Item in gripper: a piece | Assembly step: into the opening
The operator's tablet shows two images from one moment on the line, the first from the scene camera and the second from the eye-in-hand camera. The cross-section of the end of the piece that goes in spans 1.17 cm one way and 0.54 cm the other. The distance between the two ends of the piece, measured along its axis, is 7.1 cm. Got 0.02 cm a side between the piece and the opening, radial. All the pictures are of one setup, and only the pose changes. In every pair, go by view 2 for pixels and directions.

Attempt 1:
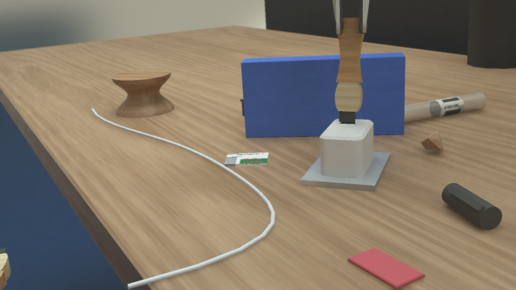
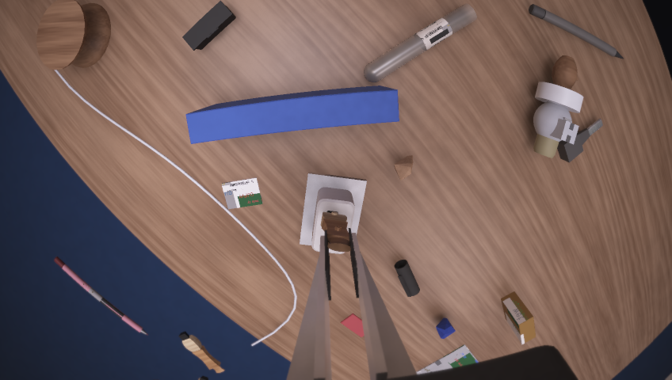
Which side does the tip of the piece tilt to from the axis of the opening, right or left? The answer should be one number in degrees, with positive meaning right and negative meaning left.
-2
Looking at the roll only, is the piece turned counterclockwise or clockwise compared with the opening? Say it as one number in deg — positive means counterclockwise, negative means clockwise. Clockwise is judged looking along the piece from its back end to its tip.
-2
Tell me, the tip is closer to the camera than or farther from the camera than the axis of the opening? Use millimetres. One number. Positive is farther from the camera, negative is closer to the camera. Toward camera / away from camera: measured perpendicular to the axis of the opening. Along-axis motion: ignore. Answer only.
-0.1

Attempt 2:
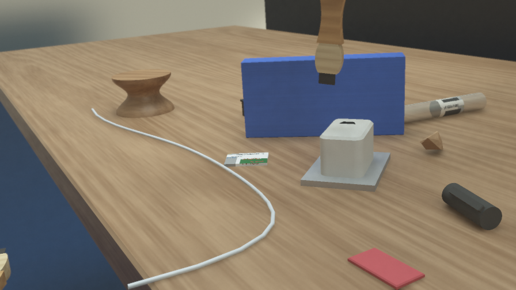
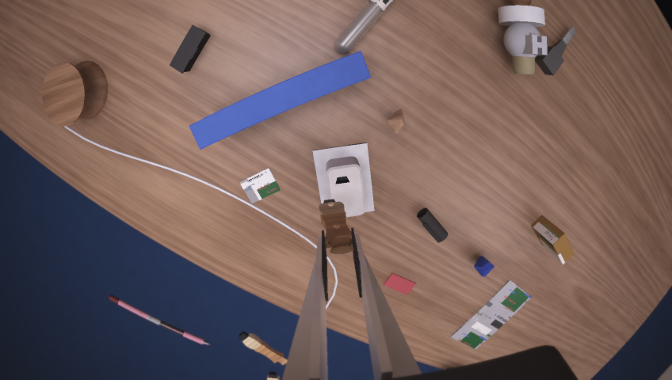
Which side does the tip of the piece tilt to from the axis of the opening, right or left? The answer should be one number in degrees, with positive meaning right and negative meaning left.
-5
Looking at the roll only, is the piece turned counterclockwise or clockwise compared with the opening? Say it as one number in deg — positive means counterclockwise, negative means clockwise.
-3
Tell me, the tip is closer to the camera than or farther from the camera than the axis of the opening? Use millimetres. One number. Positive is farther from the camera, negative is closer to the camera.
6.9
